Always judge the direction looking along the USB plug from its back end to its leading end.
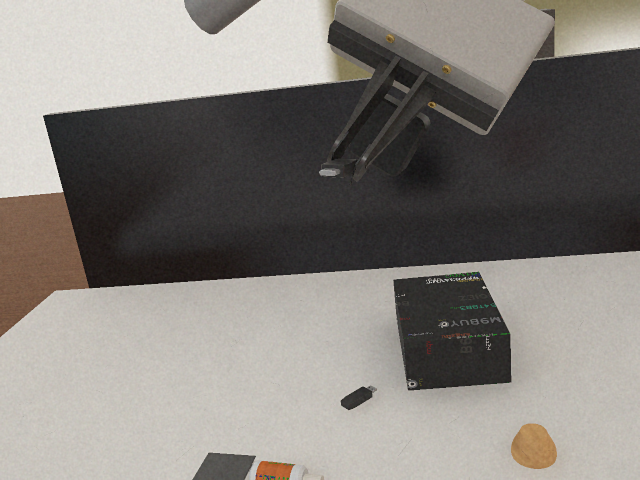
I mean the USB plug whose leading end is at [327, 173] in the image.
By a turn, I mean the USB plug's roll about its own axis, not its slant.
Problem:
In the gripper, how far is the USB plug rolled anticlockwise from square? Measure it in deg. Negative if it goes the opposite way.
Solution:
-28

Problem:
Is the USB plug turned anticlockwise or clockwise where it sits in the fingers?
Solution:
Clockwise
